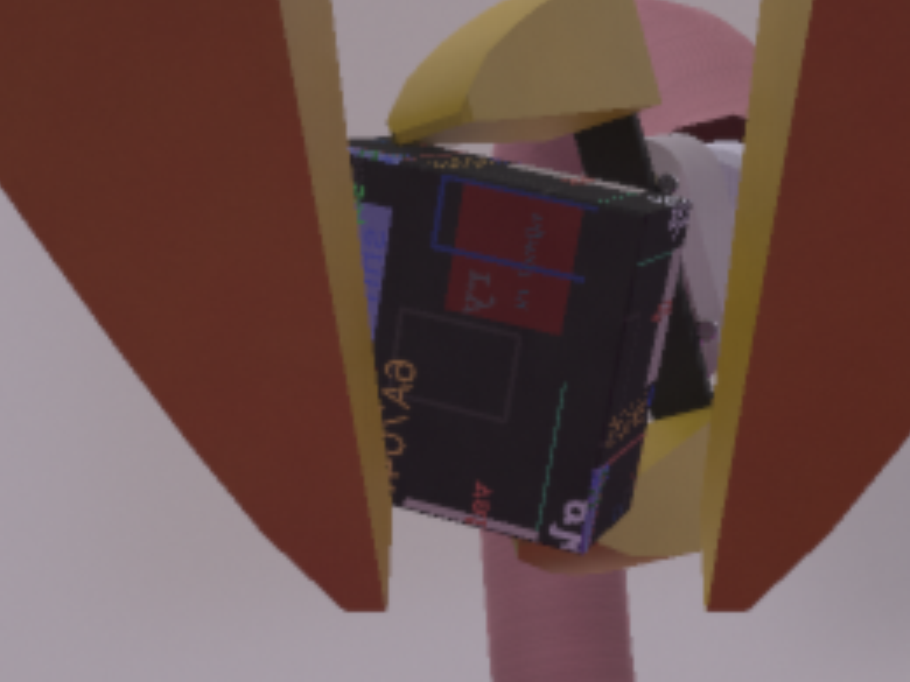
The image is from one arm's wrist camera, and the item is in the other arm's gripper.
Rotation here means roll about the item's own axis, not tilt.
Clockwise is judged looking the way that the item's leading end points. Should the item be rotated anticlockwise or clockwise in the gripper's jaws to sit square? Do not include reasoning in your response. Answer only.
clockwise
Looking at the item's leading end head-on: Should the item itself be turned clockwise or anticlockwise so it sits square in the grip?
anticlockwise
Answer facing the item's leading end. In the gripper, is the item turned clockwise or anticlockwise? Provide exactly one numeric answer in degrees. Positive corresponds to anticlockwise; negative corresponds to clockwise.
-27
